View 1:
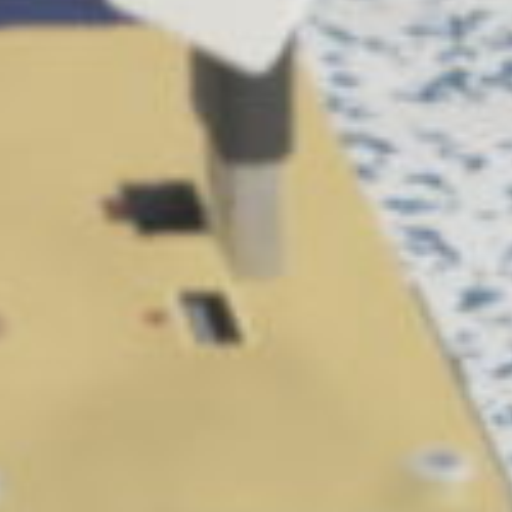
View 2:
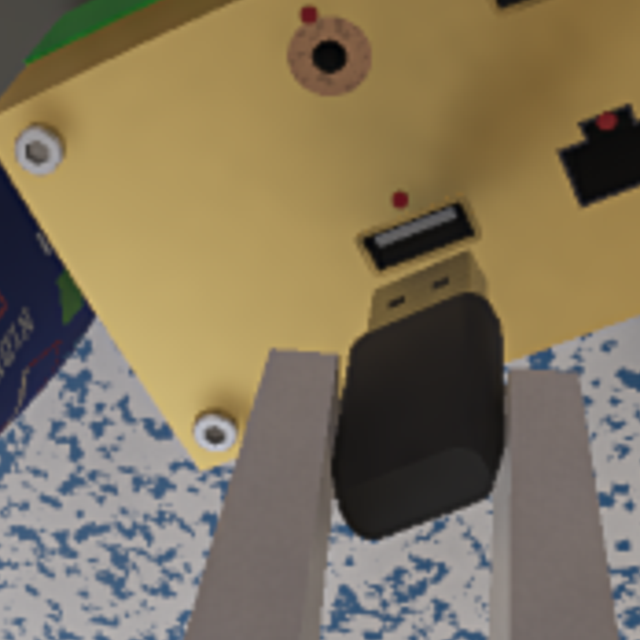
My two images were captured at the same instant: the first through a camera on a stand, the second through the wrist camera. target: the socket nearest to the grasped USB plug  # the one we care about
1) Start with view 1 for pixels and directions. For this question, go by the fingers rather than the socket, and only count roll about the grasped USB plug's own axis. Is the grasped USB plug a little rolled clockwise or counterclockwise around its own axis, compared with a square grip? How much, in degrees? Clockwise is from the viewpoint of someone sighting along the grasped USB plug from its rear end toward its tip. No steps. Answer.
Counterclockwise, 30.6 degrees
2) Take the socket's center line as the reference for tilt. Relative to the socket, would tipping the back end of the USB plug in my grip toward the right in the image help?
Yes
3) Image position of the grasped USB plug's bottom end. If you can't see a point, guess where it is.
[245, 254]
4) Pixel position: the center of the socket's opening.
[210, 317]
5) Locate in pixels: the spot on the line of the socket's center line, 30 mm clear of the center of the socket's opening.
[225, 11]
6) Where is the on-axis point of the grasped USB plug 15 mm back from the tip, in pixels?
[241, 102]
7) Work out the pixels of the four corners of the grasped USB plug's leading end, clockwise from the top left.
[206, 230], [253, 224], [284, 278], [236, 284]
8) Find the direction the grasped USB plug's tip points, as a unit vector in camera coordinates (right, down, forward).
[0.01, 0.84, 0.55]
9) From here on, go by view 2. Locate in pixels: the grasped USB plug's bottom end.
[429, 285]
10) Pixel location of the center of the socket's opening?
[418, 236]
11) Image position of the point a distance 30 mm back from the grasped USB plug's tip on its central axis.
[418, 440]
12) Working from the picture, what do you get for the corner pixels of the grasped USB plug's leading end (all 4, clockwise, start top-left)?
[371, 290], [469, 247], [487, 280], [390, 322]
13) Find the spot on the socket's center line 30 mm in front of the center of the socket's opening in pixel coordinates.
[414, 392]
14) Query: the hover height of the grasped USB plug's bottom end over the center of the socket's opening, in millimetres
6 mm
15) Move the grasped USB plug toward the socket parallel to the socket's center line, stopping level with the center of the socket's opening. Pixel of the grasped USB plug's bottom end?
[429, 257]
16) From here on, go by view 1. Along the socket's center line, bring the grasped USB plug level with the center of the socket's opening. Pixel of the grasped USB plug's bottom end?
[242, 316]
